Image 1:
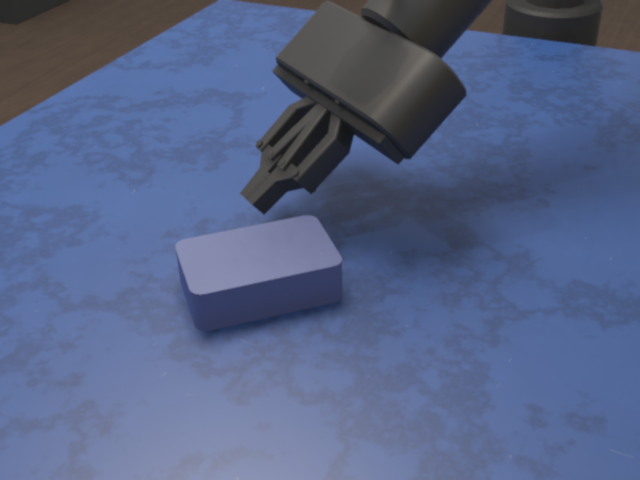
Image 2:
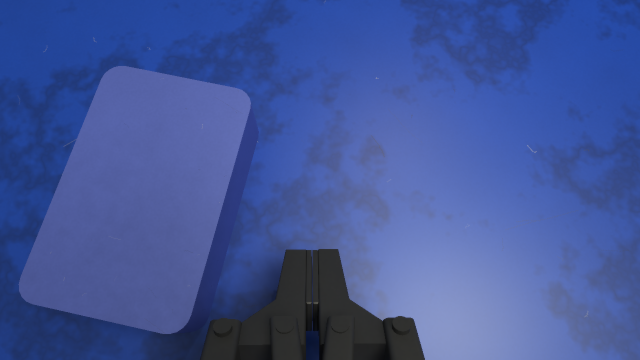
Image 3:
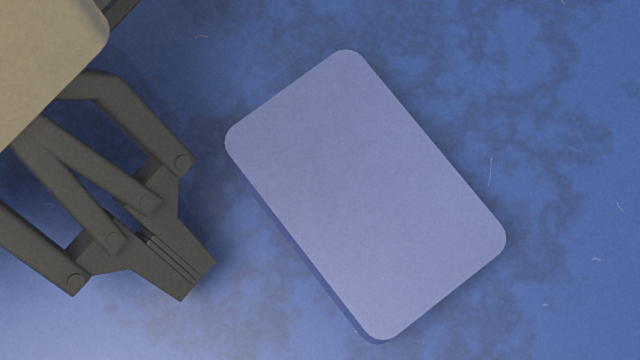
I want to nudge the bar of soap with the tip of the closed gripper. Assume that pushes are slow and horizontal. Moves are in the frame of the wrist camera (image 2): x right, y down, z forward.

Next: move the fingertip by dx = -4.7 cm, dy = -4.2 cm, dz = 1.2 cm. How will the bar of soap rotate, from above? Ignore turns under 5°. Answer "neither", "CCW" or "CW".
CCW

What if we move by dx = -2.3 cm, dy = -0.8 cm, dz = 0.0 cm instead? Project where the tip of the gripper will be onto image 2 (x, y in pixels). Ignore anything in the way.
(237, 237)

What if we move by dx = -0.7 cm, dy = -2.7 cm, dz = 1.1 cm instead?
(291, 176)

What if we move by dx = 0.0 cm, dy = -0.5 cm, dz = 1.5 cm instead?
(312, 240)

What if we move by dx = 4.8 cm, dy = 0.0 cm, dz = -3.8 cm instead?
(519, 294)

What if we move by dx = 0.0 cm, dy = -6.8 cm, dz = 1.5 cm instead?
(312, 57)

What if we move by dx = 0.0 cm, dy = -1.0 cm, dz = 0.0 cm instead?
(312, 232)

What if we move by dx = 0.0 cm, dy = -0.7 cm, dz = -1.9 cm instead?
(310, 250)
